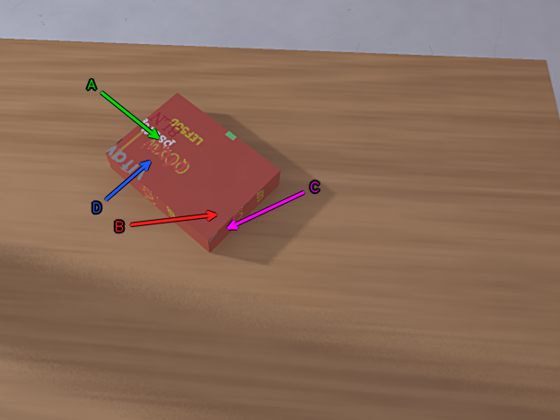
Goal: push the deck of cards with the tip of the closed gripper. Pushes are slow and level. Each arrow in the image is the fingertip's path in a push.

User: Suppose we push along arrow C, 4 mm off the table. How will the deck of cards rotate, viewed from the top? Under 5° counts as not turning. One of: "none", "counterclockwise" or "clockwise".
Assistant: clockwise
